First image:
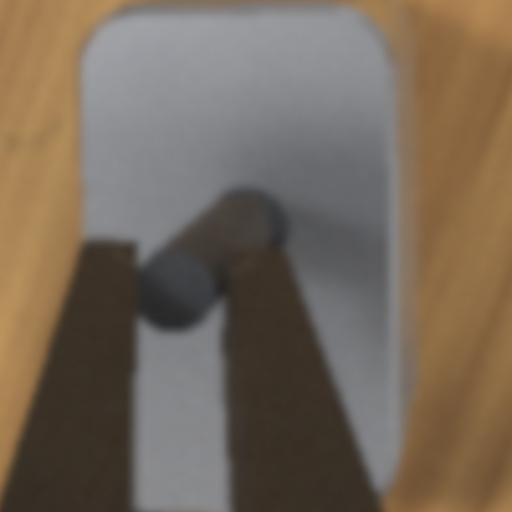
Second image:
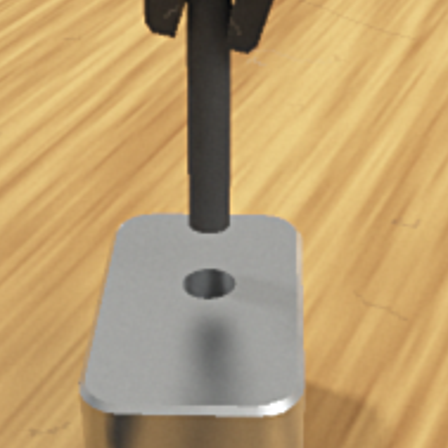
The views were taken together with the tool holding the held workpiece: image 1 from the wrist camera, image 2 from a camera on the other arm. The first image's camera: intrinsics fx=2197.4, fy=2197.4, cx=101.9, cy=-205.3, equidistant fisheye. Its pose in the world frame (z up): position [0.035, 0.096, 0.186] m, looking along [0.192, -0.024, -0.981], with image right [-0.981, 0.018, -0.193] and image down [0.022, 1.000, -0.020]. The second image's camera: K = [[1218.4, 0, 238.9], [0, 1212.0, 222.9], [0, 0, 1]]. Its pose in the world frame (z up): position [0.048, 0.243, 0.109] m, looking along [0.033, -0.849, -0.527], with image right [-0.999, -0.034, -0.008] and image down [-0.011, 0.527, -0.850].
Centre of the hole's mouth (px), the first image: (246, 228)
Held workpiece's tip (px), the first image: (234, 229)
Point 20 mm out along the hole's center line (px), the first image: (207, 281)
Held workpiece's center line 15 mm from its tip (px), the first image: (206, 257)
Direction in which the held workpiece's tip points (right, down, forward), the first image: [0.18, 0.08, 0.98]
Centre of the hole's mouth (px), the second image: (208, 283)
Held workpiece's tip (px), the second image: (209, 223)
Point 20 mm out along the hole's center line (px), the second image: (204, 134)
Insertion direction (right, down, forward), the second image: [0.01, 0.85, 0.53]
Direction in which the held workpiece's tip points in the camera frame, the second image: [-0.01, 0.88, 0.48]
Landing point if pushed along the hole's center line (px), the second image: (210, 277)
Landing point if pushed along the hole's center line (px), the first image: (248, 211)
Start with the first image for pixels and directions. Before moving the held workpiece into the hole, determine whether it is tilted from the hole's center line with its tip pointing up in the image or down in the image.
Down
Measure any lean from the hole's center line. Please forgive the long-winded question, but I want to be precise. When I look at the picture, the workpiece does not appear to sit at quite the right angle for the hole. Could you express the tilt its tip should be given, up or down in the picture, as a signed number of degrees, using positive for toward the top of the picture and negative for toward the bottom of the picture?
+3°
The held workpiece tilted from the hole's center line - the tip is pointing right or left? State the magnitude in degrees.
Left, 1°
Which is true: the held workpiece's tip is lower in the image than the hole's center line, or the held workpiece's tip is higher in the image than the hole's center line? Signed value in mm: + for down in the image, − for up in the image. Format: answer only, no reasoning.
-1.2
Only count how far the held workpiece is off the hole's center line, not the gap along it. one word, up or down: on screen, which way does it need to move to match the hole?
down
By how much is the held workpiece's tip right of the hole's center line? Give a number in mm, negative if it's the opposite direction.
0.1
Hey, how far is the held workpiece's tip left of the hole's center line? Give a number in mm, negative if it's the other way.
-0.1
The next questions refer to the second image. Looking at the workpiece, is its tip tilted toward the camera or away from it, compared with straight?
toward
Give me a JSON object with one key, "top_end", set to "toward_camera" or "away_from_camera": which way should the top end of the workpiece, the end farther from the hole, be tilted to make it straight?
{"top_end": "toward_camera"}
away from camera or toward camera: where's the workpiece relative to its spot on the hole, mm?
away from camera, 1.2 mm
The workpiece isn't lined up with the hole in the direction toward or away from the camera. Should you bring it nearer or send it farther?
Nearer
